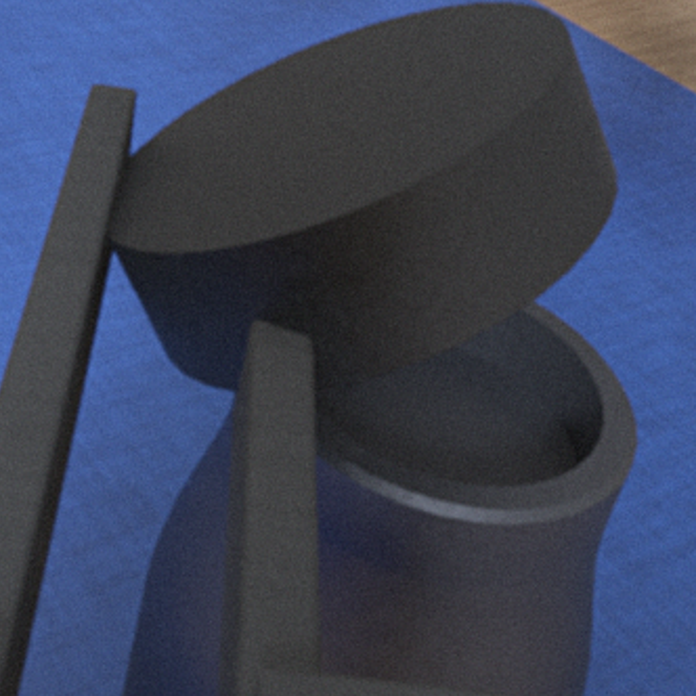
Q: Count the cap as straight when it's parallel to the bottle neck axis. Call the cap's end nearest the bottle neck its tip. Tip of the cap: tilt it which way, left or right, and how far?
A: 34.1° to the left
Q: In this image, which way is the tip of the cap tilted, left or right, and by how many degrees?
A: Right, 34.1 degrees
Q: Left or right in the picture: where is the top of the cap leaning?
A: Left
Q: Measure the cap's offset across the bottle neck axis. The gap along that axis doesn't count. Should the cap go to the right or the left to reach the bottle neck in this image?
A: The right
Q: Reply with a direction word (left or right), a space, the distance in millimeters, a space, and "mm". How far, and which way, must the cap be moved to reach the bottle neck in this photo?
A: right 10.3 mm
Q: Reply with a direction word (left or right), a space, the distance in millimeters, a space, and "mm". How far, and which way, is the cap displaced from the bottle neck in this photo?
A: left 10.3 mm
